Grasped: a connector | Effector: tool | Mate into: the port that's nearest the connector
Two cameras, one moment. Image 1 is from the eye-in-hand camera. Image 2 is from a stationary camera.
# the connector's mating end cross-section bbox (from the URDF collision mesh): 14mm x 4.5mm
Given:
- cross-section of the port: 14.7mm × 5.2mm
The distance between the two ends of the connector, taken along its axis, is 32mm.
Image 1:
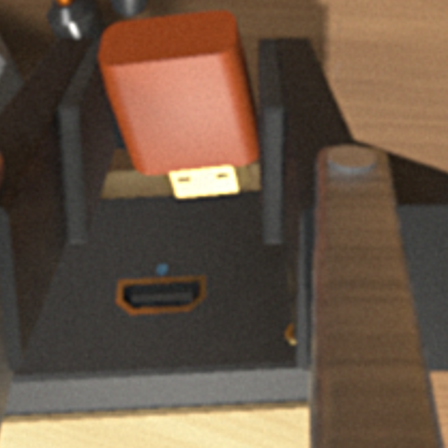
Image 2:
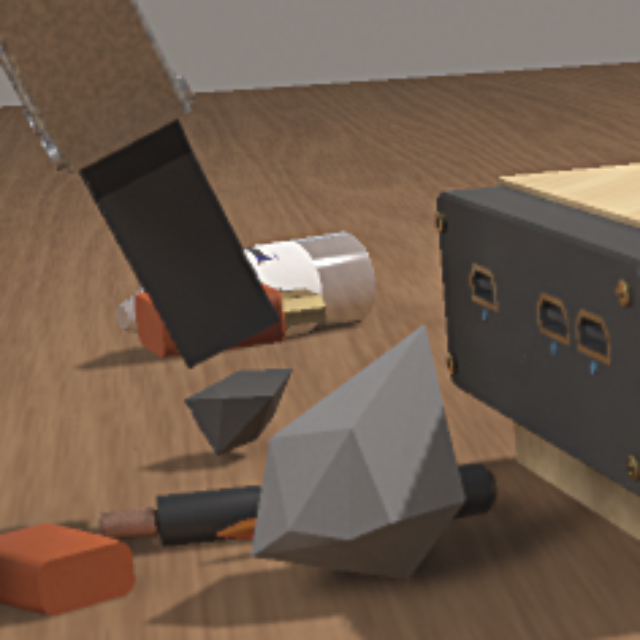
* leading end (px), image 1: (208,183)
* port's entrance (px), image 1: (161,295)
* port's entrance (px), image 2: (483,286)
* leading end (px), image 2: (315,303)
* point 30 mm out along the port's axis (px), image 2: (328,303)
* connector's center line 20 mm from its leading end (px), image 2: (213,316)
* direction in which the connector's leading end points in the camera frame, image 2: [0.91, -0.21, 0.37]
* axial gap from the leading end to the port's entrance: 30.1 mm
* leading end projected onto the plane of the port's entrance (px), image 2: (467,286)
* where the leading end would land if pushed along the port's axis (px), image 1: (221,284)
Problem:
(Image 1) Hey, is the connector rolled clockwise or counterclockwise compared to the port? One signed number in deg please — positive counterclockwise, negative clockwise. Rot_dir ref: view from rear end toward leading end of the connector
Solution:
-1
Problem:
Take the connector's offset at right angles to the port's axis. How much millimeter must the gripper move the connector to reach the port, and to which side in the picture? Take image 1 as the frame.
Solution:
11.5 mm to the left
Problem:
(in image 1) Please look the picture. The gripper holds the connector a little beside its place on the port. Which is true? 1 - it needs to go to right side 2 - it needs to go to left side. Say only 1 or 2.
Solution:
2
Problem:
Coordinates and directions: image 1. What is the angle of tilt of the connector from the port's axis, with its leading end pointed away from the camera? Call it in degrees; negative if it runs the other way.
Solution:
-1
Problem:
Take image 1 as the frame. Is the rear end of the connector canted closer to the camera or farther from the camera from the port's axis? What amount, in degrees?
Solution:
1 deg farther
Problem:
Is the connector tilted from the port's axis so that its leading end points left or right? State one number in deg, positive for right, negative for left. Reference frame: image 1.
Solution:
5
